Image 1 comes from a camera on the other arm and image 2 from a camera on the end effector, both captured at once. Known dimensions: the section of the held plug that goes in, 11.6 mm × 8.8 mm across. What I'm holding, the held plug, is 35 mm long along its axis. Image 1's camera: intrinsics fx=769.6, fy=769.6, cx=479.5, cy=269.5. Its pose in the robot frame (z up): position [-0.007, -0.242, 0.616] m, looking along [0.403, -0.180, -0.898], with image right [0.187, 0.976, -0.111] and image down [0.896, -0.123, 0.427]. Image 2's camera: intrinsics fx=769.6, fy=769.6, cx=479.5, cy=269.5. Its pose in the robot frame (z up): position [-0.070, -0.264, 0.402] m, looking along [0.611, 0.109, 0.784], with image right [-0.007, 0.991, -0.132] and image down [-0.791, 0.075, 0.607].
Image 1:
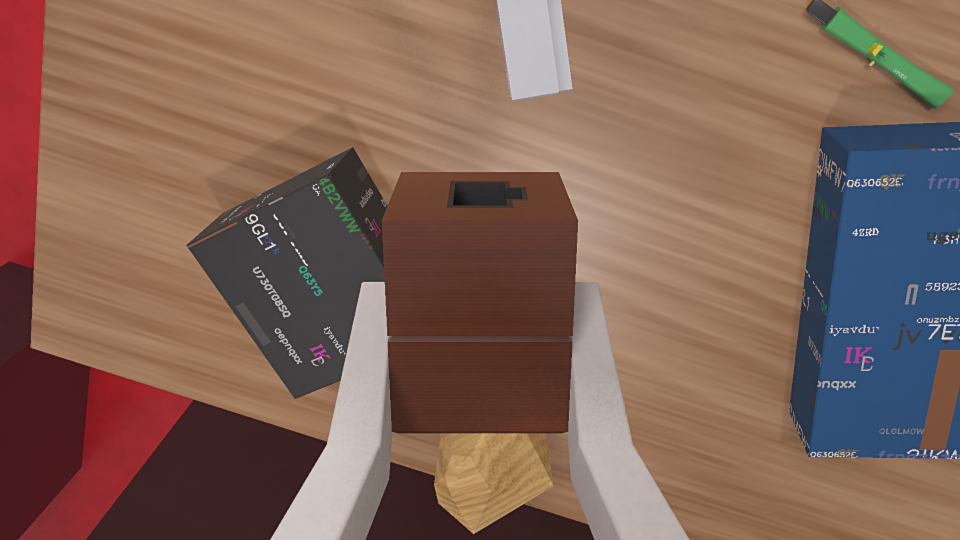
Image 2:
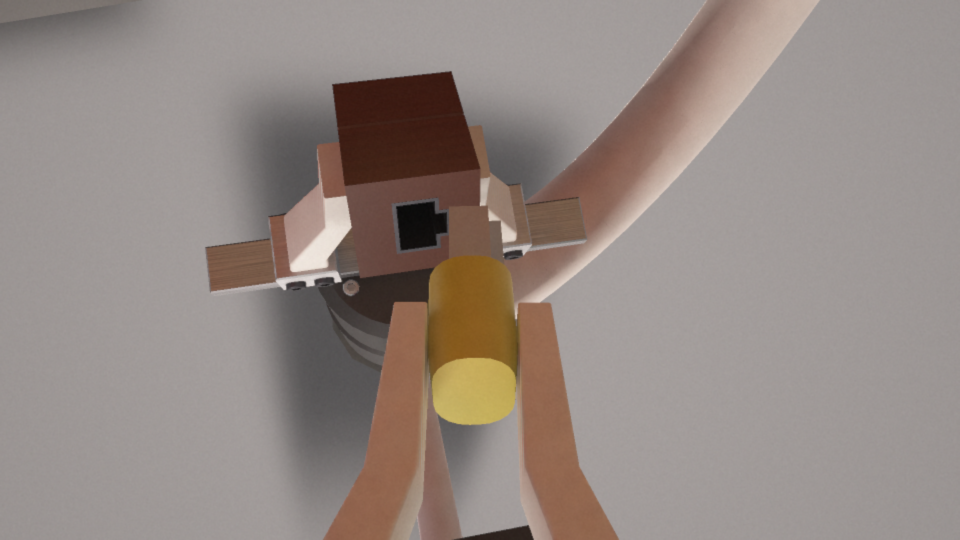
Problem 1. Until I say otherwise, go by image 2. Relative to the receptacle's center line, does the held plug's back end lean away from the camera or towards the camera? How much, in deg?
7.7 deg towards

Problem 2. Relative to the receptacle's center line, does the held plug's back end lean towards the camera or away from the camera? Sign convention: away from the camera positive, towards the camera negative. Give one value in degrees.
-7.7

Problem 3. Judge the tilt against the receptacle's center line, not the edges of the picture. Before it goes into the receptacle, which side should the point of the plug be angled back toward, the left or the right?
It should be angled back toward the left.

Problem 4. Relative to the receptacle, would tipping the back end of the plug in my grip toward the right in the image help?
Yes

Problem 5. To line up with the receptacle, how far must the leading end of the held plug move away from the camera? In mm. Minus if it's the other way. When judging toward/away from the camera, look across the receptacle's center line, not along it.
8.4
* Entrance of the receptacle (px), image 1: (479, 193)
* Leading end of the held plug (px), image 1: (533, 96)
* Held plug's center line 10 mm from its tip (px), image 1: (523, 25)
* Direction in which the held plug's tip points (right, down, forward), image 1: [0.16, 0.96, 0.25]
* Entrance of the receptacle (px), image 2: (417, 226)
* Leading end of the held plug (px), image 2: (468, 231)
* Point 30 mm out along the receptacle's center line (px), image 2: (442, 353)
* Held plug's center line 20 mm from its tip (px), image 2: (471, 314)
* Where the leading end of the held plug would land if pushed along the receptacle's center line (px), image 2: (456, 184)
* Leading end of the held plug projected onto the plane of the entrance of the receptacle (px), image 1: (531, 177)

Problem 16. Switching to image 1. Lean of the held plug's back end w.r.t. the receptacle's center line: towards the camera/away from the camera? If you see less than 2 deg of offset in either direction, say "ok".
Away
